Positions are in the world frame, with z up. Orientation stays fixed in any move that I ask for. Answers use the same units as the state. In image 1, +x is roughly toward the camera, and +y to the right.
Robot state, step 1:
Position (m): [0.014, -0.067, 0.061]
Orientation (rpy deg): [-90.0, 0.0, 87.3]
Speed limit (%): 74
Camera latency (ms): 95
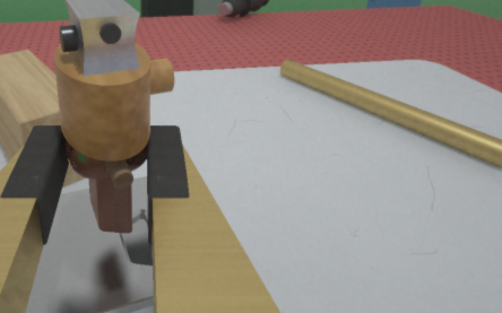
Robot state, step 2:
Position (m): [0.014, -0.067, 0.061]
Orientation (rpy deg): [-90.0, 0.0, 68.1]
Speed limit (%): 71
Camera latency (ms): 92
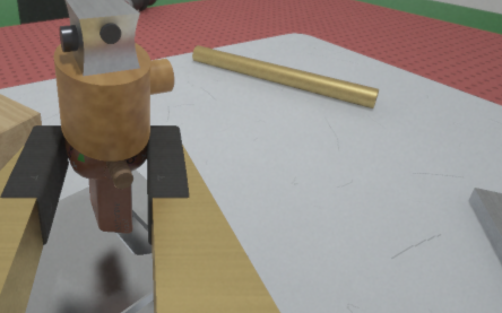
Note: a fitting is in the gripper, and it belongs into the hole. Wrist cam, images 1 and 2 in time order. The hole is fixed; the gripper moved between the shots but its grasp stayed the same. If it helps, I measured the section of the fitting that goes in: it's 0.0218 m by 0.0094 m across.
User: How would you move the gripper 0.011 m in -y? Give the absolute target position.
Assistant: [0.014, -0.078, 0.061]

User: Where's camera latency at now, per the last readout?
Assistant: 92 ms
